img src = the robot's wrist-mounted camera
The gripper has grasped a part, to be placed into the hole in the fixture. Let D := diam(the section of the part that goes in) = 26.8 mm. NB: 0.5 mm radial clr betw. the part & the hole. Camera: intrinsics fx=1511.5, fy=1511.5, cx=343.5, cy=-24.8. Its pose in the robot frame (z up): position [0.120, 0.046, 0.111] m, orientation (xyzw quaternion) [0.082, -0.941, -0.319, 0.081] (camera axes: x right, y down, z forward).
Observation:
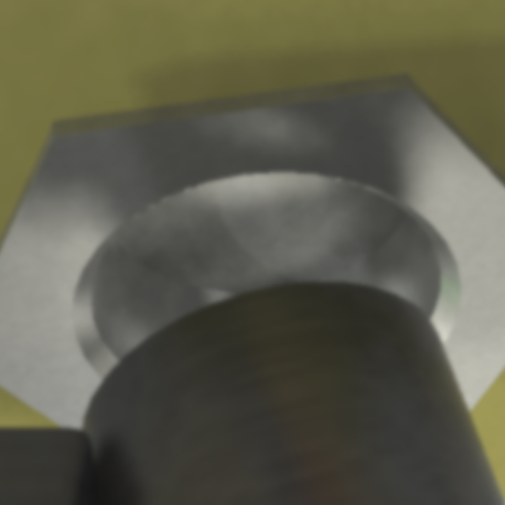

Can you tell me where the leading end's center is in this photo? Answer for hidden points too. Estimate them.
[267, 403]
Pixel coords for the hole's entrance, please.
[268, 311]
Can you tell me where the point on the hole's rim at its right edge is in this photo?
[443, 295]
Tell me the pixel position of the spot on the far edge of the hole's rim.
[276, 417]
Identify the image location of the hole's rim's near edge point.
[260, 187]
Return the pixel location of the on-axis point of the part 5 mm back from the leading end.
[283, 463]
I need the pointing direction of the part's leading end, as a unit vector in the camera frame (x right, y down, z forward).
[-0.27, -0.63, 0.73]
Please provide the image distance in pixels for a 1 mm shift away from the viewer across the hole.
8.3
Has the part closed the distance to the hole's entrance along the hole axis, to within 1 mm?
No
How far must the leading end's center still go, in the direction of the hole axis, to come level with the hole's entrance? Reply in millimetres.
10 mm
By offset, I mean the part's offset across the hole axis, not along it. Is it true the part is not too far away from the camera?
Yes
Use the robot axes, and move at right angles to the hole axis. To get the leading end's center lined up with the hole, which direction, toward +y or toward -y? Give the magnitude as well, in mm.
2 mm +y
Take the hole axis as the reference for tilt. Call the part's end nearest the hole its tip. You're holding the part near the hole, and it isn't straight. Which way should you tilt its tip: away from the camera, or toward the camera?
away
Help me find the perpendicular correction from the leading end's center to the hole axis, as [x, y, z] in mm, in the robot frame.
[-1.1, 2.0, 0.0]
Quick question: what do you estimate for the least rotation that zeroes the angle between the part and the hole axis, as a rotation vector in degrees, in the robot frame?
[1, 10, 0]
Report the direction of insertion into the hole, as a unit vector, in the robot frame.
[0.00, 0.00, -1.00]
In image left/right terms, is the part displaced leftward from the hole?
Yes
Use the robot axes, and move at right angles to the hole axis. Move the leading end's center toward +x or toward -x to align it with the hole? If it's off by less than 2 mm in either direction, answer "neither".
neither
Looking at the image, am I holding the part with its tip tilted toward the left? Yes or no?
Yes
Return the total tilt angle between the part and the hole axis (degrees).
10
